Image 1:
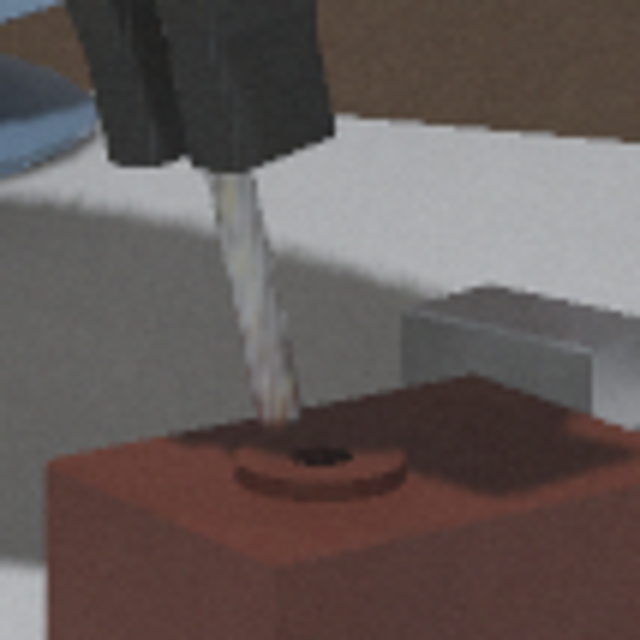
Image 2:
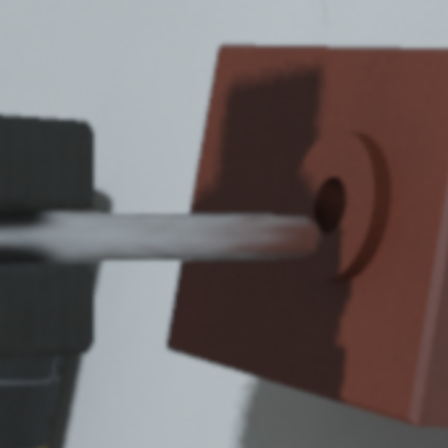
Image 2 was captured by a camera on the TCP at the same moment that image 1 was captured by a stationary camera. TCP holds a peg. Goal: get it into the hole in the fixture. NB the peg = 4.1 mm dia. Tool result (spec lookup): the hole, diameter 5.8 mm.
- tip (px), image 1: (283, 430)
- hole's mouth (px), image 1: (320, 456)
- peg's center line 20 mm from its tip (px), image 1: (238, 213)
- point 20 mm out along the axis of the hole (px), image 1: (321, 234)
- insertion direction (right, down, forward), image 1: [0.00, 0.97, 0.25]
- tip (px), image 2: (315, 237)
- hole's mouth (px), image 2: (329, 205)
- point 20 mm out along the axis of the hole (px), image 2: (122, 171)
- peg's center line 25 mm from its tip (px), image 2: (61, 237)
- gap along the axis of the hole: 1.8 mm
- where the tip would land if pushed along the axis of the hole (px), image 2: (332, 239)
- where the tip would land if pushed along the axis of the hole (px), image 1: (283, 450)
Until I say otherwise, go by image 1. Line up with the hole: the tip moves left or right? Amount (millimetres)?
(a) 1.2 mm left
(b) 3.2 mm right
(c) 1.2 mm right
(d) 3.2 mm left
b
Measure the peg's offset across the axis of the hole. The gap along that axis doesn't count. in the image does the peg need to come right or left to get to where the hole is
right
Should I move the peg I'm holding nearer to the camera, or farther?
I should move it nearer.
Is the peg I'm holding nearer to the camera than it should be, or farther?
It's farther than it should be.
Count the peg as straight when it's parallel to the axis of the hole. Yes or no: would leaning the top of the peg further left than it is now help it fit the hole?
no
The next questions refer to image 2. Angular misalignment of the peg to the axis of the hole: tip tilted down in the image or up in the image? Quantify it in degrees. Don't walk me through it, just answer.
up, 7°
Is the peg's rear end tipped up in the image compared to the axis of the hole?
no
